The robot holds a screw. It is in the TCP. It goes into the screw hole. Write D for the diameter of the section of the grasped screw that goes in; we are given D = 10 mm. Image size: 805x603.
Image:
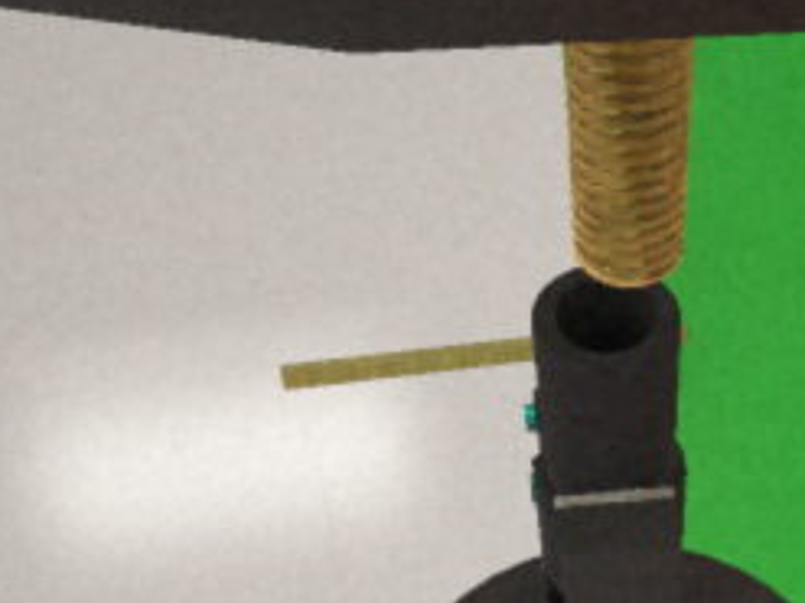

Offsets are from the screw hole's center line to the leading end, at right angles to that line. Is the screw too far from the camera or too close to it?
Too close to the camera, by 13 mm.
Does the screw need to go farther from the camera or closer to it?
Farther from the camera, by 13 mm.
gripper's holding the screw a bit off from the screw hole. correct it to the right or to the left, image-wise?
to the left
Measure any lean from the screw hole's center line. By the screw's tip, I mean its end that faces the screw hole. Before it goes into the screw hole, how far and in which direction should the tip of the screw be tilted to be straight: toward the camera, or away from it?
2.6° away from the camera
